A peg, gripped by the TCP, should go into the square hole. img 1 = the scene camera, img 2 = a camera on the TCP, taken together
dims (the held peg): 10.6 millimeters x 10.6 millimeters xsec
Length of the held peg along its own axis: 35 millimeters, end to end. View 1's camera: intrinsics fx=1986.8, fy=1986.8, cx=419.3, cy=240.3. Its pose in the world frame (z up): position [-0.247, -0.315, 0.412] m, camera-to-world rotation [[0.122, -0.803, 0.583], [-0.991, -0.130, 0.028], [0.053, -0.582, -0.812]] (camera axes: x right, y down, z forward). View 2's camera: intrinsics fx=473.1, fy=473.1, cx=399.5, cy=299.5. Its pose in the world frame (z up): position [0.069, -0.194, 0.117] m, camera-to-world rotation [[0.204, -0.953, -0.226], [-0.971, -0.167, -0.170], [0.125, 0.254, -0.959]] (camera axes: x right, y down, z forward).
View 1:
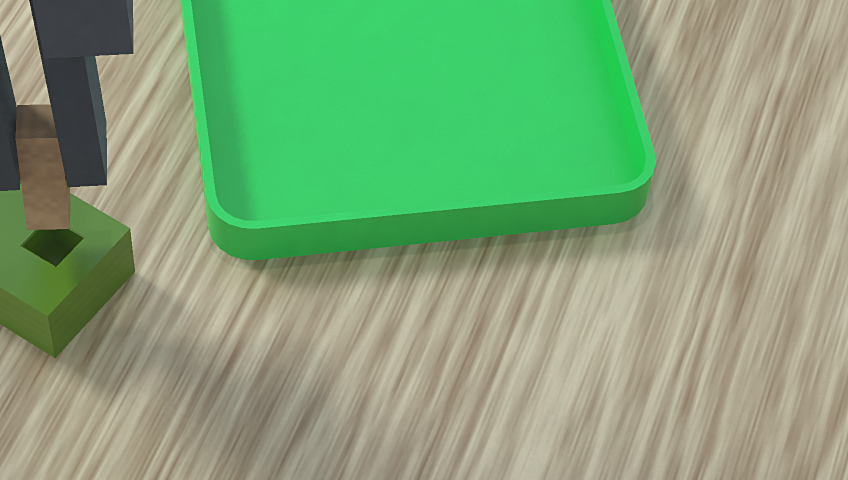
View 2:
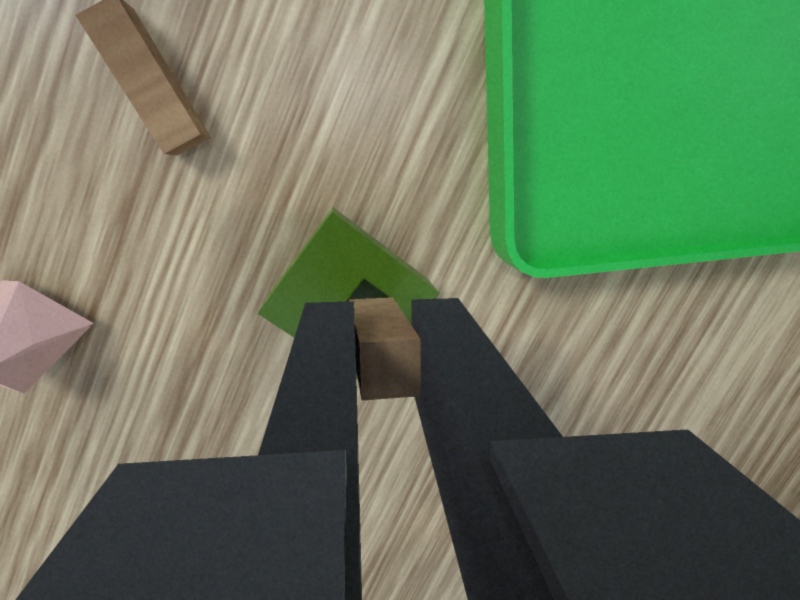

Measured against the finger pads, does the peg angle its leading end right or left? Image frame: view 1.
Left

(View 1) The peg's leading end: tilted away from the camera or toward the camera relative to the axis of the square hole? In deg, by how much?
Toward, 2°

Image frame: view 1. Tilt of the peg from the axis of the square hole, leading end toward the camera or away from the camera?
Toward

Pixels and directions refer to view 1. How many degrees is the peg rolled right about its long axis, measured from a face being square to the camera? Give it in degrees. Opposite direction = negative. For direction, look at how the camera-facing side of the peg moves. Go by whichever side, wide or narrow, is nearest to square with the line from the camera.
-6

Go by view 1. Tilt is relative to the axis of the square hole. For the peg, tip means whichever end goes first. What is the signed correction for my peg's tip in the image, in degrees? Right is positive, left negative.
2°

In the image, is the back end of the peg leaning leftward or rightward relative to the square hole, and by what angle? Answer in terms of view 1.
Rightward, 2°
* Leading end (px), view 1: (48, 212)
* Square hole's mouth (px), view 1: (53, 241)
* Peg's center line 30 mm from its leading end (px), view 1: (40, 134)
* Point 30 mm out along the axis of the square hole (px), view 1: (41, 169)
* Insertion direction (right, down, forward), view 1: [-0.05, 0.58, 0.81]
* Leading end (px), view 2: (371, 319)
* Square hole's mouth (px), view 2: (368, 306)
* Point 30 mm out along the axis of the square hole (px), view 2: (377, 345)
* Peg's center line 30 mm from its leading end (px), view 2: (387, 361)
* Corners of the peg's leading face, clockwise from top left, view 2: (349, 299), (392, 297), (393, 339), (350, 341)
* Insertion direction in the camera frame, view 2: [-0.12, -0.25, 0.96]
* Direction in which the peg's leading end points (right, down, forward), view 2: [-0.15, -0.21, 0.96]
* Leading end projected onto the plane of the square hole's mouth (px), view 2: (368, 306)
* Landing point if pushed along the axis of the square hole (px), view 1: (53, 240)
